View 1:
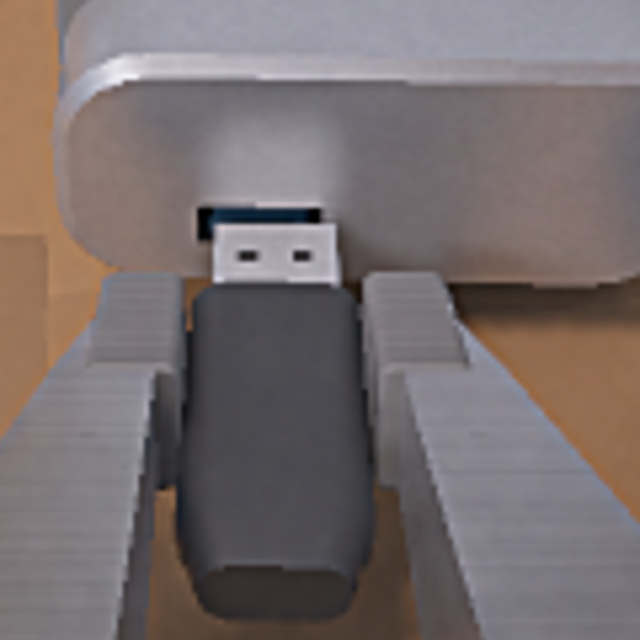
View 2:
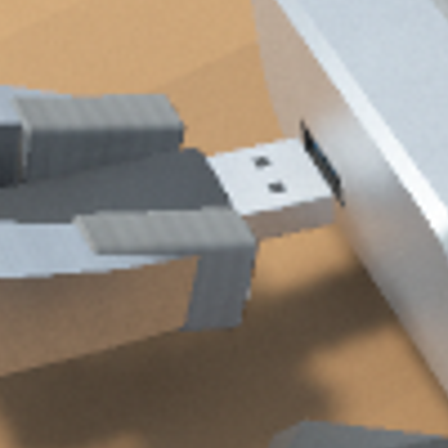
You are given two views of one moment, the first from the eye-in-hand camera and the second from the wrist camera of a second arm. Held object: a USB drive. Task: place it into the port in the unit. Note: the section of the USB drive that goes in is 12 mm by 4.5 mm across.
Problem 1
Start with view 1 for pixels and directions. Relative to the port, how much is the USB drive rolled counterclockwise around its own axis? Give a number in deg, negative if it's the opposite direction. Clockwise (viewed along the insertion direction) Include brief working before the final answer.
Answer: Across its tip, its midline runs from (215, 239) to (335, 241)
Matched to the port, that would run from (215, 239) to (334, 242)
So it's rolled about 1° counterclockwise
Final answer: 1
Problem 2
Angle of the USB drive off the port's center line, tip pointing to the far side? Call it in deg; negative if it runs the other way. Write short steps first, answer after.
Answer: If it were straight, the USB drive would be seen about 43° from end-on
It's seen about 35° from end-on
Its tail end leans 43 - 35 = 8° to the near side, so its tip points to the far side
Final answer: 8
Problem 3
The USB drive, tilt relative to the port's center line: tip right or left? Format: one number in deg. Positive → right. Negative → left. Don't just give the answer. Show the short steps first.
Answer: Tip at (275, 240)
30 mm back along its center line: (275, 446)
If it were straight, that would be at (279, 477)
The difference has a component of 4.3 px left
At about 11.69 px/mm, that's 4.3 / 11.69 = 0.4 mm
Its tail end leans asin(0.4 / 30) = 1° that way, so its tip points right
Final answer: 1
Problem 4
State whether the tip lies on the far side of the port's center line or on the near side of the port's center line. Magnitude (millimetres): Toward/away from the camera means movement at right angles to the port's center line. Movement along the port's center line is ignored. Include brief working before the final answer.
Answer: View 1: tip at (275, 240), port at (259, 225)
View 2: tip at (316, 180), port at (322, 163)
Let g be the gap along the axis, d the offset away from view 1's camera, and s the offset to the right in view 1
s ≈ 1.6 mm
In view 1 it looks 1.5 mm out along the axis: 0.68 g + 0.74 d - 0.01 s = 1.5
In view 2 it looks 1.2 mm out along the axis: 0.98 g + 0.13 d - 0.17 s = 1.2
Solving: g = 1.4 mm, d = 0.8 mm
Final answer: 0.8 mm to the far side
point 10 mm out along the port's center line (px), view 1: (259, 295)
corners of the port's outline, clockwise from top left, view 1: (196, 205), (323, 207), (320, 245), (196, 243)
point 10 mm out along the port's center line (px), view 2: (241, 191)
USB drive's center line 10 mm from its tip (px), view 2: (234, 198)
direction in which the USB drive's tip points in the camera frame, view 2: [0.92, -0.23, 0.33]
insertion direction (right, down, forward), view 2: [0.91, -0.34, 0.26]
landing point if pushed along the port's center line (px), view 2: (328, 176)
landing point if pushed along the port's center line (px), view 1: (275, 230)
